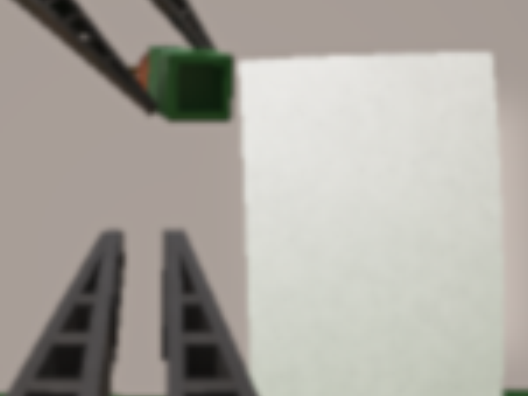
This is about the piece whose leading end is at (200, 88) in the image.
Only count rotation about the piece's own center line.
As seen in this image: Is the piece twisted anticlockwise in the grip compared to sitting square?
no
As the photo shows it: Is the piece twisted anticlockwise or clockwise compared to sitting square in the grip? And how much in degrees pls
clockwise, 32°
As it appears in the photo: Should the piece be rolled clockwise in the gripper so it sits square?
no
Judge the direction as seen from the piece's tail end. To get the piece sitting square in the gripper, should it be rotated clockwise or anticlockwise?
clockwise
